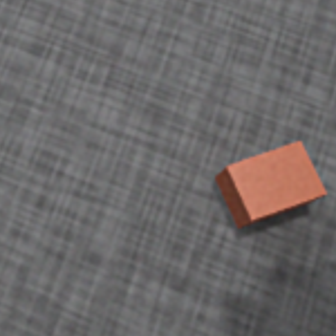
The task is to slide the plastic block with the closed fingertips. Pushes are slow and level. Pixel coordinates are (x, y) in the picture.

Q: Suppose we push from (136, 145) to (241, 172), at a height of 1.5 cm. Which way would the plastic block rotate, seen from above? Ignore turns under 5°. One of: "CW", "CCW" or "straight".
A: straight
